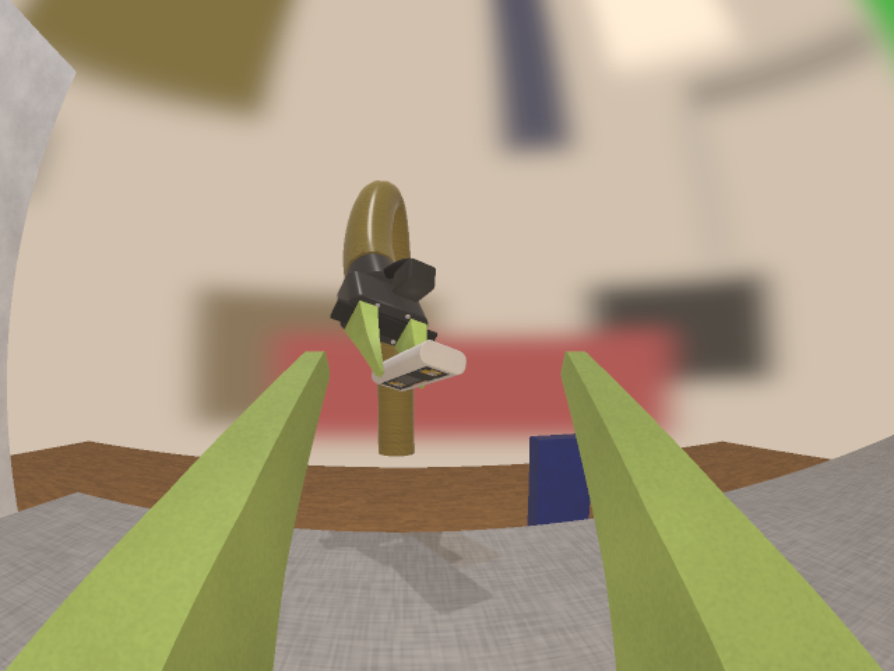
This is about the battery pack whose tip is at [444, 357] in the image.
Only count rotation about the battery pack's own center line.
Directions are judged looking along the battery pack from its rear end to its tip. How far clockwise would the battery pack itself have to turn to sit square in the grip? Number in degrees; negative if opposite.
4
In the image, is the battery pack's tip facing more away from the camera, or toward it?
Toward
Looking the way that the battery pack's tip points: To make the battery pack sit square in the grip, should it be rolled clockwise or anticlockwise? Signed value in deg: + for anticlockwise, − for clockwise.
-4
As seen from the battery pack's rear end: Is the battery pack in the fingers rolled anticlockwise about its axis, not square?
Yes
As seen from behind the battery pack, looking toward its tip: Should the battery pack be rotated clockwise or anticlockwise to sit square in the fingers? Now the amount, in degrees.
4° clockwise
